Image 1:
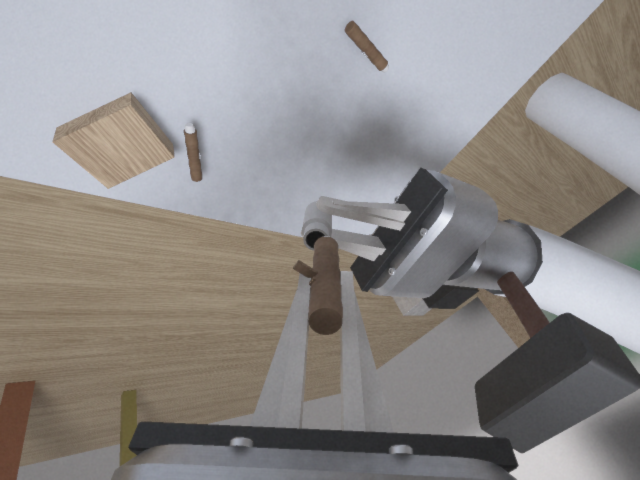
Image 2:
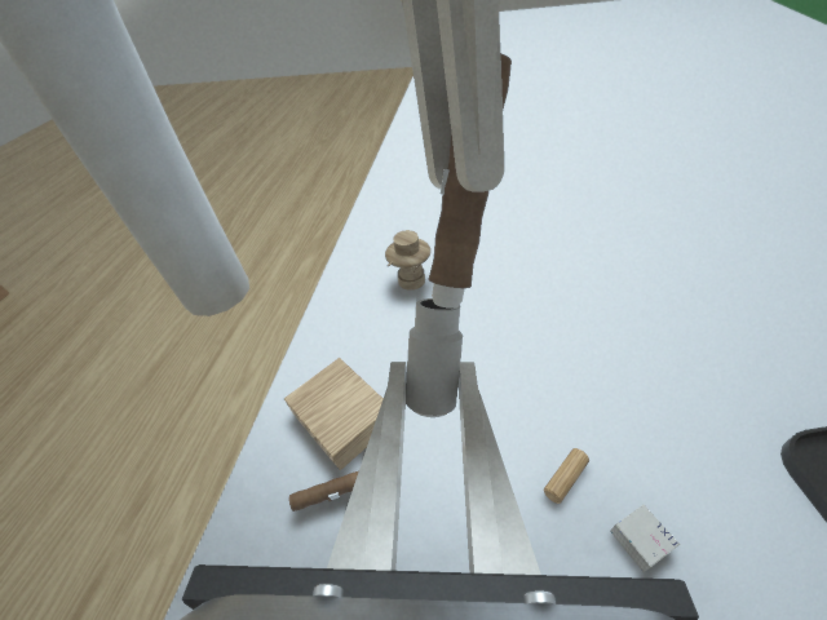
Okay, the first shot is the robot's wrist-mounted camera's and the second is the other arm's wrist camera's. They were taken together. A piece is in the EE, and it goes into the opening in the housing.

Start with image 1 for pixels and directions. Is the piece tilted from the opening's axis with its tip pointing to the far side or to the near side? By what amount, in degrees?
5° to the far side
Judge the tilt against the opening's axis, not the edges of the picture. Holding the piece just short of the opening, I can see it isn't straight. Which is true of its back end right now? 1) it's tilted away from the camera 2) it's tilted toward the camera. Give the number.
2
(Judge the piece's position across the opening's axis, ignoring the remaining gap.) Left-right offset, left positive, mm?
-5.1 mm
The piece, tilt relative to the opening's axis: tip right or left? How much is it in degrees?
0°
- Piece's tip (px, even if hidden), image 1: (326, 242)
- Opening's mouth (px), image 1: (316, 240)
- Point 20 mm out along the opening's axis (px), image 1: (313, 262)
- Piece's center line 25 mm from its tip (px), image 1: (326, 267)
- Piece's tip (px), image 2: (445, 304)
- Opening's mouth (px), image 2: (438, 304)
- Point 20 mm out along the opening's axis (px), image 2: (443, 233)
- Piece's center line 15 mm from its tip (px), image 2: (455, 249)
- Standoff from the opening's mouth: 1.3 mm
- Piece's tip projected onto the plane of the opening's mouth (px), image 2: (445, 309)
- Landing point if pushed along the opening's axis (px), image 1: (326, 240)
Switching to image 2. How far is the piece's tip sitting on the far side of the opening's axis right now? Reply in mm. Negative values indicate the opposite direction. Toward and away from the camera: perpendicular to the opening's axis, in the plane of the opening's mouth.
-4.6
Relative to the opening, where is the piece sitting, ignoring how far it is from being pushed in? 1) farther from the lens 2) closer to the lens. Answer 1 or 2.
2
